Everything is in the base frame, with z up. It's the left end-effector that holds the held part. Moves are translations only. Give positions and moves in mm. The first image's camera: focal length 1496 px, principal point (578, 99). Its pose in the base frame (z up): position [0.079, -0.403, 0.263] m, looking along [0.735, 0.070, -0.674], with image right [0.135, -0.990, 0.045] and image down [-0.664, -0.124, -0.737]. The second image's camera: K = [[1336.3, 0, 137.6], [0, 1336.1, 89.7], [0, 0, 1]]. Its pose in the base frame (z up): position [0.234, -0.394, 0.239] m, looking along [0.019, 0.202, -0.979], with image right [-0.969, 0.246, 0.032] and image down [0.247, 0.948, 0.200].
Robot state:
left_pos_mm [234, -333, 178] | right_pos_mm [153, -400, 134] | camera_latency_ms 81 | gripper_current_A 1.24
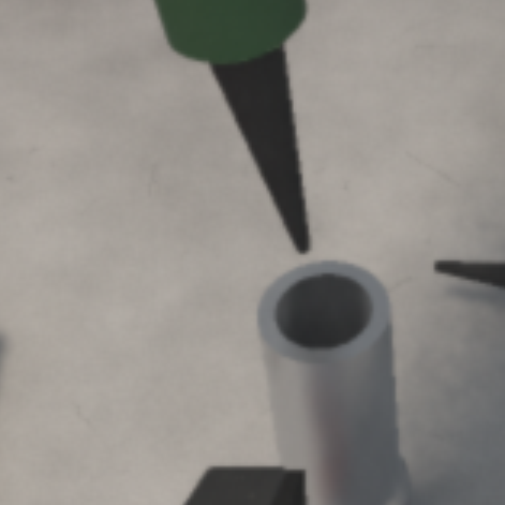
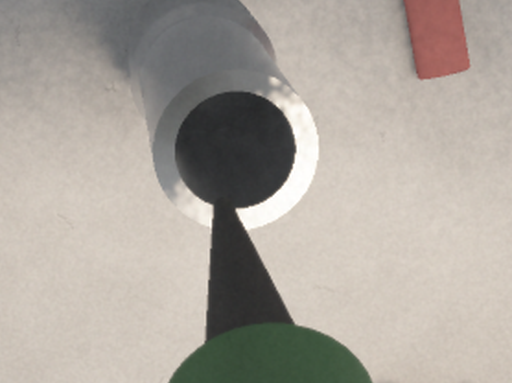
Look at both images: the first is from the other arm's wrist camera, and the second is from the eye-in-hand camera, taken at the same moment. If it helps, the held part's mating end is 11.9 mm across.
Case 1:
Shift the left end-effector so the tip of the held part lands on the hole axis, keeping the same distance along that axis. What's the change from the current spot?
[-4, -3, 0]
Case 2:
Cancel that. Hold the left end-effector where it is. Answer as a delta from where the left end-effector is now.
[0, 0, 0]
